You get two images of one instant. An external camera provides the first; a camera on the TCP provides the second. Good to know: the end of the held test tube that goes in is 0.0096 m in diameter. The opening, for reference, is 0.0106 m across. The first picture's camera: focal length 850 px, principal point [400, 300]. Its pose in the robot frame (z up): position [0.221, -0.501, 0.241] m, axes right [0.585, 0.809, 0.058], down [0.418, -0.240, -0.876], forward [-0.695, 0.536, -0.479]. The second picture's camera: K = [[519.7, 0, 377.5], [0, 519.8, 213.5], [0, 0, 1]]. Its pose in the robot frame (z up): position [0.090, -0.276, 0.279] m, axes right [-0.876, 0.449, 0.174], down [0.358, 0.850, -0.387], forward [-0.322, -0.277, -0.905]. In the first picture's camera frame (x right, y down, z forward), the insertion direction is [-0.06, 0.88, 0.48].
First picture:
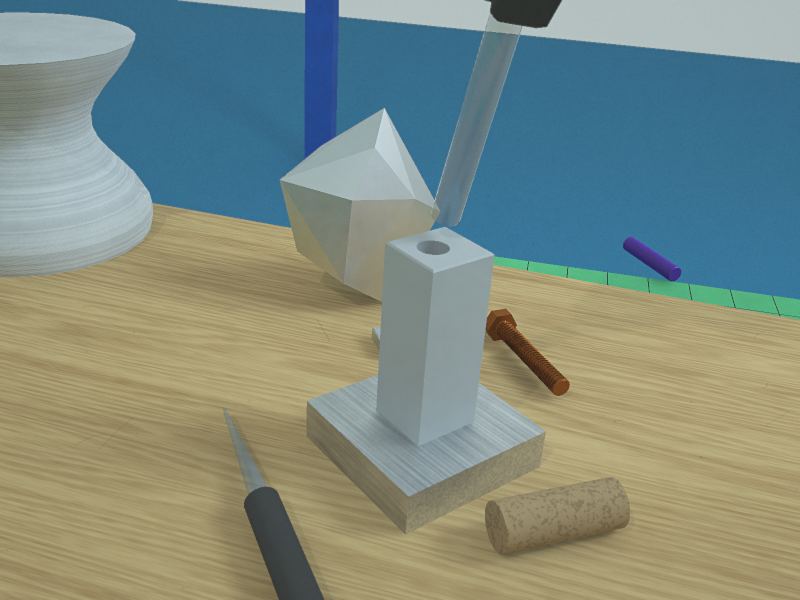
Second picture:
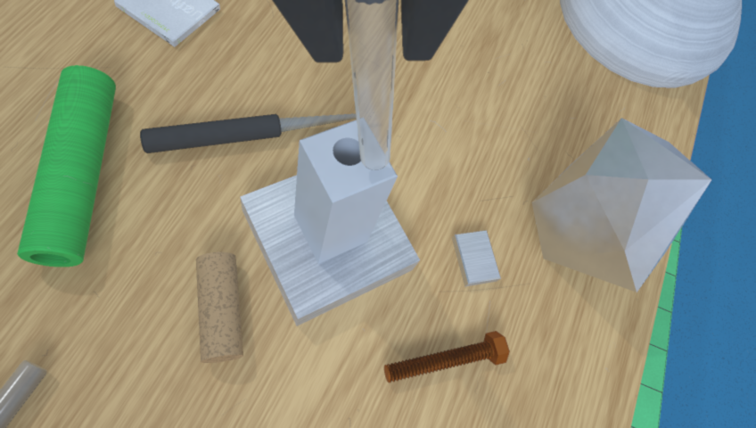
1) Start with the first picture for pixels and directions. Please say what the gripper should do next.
Swing the held test tube's top 10° left and 8° away from the camera, pivoting on its tip. Shift the held test tube 2.9 mm left and 8.7 mm toward the camera. Then push it straight in.
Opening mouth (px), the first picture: [433, 247]
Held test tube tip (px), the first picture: [444, 218]
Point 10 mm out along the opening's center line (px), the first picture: [435, 218]
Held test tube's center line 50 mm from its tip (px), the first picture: [490, 72]
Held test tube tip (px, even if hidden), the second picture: [375, 157]
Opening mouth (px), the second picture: [348, 151]
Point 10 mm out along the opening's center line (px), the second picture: [352, 135]
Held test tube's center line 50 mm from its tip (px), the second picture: [373, 76]
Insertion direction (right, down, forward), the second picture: [-0.17, 0.39, 0.91]
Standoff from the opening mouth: 6.4 mm
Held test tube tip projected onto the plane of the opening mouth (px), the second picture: [371, 166]
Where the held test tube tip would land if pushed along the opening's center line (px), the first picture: [443, 236]
